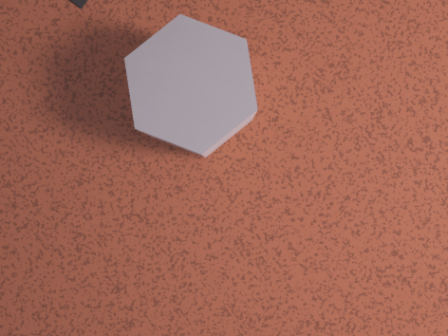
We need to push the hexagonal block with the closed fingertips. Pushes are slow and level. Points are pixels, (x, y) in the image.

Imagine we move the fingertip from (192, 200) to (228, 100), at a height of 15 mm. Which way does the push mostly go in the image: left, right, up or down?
up

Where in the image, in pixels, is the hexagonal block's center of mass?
(194, 92)

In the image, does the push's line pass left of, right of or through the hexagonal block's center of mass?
Right of it

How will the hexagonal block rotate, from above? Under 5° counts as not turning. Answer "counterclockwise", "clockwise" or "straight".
counterclockwise
